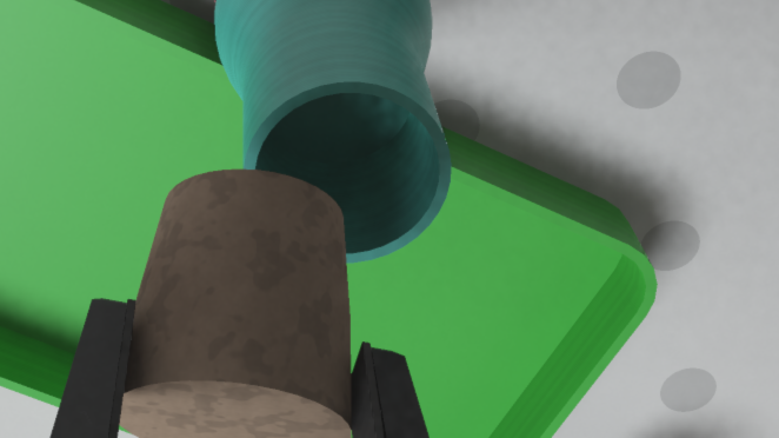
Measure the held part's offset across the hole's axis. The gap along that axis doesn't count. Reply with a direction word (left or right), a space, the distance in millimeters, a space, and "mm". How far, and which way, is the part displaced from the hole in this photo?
left 13.1 mm
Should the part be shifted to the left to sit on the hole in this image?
No
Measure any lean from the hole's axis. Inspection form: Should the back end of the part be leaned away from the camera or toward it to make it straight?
The back end should be leaned 30° toward the camera.
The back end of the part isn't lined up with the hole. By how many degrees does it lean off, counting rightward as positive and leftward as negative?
-9°
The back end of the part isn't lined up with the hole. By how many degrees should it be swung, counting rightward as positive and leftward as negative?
+9°
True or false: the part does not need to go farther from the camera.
False
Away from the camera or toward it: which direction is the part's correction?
Away from the camera.
